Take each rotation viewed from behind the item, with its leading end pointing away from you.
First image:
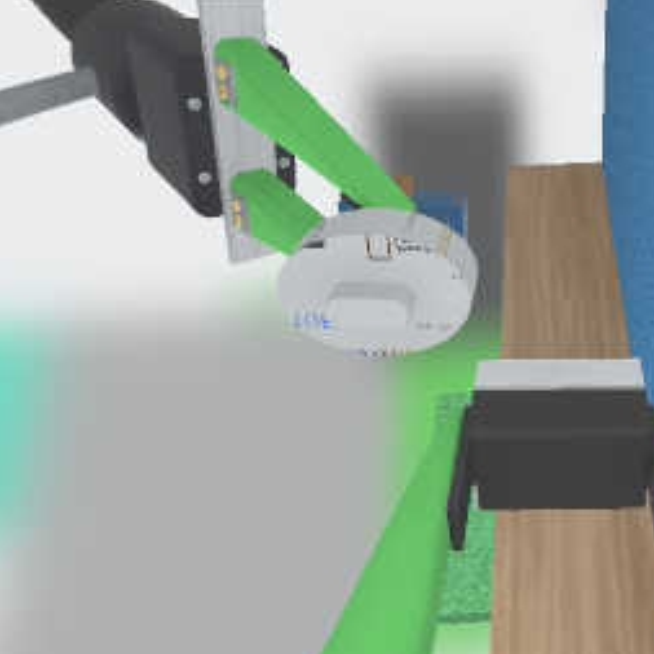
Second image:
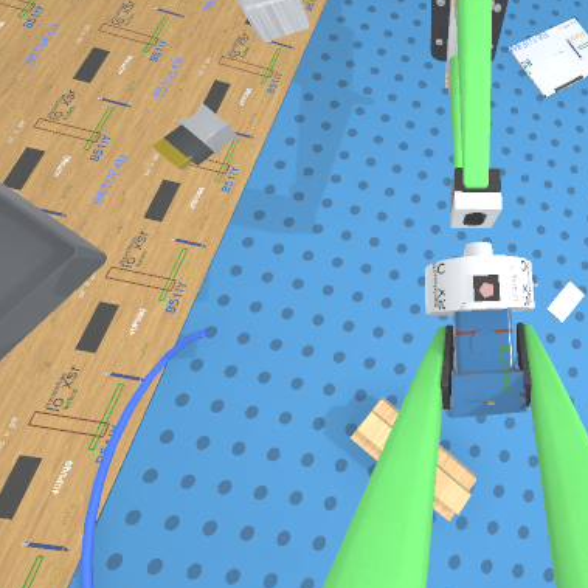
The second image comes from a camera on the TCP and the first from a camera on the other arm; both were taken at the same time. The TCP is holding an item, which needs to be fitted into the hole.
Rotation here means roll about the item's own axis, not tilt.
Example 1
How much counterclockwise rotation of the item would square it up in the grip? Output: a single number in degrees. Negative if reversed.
6
